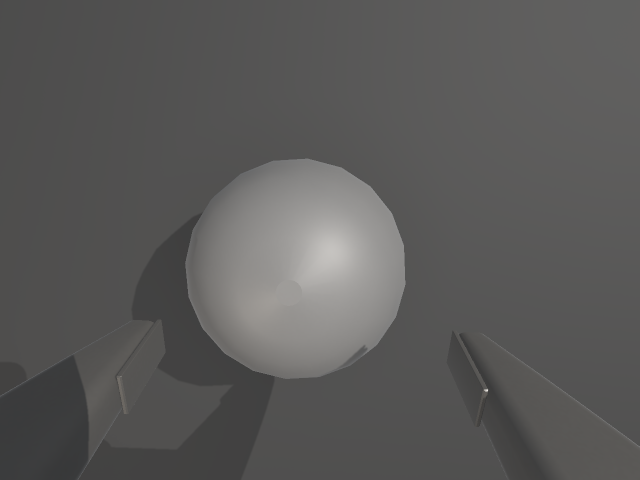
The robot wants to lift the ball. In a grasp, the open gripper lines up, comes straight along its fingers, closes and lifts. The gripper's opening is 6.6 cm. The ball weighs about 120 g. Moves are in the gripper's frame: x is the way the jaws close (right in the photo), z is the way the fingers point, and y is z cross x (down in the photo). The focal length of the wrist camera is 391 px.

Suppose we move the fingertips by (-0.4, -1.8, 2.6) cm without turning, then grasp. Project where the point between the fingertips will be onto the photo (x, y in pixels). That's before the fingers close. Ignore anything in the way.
(297, 230)

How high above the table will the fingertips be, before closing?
6.2 cm

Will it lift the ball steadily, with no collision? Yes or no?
No

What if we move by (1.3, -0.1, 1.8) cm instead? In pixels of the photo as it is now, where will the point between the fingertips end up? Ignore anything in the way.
(357, 301)

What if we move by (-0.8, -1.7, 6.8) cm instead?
(295, 193)
